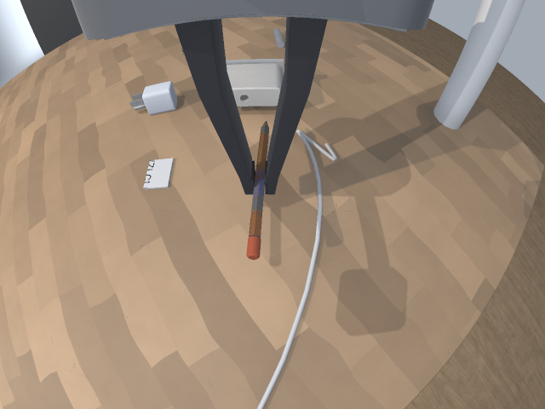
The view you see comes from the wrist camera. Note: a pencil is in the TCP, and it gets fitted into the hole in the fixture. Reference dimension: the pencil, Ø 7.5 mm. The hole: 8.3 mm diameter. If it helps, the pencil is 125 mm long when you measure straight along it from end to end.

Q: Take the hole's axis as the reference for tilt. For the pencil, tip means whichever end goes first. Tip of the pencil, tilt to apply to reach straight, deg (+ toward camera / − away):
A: 5°

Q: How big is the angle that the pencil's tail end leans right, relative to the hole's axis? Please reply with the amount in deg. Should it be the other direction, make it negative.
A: -3

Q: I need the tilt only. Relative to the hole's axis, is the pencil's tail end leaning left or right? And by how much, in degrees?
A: 3° left

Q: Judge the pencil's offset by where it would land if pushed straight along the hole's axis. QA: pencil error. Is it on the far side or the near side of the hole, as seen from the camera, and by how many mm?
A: Near side, 4.3 mm

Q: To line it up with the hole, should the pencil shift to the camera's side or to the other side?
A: the other side

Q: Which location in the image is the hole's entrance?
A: (244, 98)

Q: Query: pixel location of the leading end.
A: (266, 119)

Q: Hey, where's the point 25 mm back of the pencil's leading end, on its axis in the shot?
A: (264, 138)

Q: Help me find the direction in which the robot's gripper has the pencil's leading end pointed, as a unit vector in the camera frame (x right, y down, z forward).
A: [0.03, -0.81, 0.59]

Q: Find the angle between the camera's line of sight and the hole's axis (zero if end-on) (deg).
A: 37

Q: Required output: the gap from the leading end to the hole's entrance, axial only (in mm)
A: 35.2

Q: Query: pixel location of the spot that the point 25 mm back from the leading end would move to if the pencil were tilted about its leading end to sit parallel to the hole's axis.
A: (265, 140)

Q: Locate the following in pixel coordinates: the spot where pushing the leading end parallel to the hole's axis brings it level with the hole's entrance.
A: (266, 96)

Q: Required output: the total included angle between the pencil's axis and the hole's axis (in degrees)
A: 6
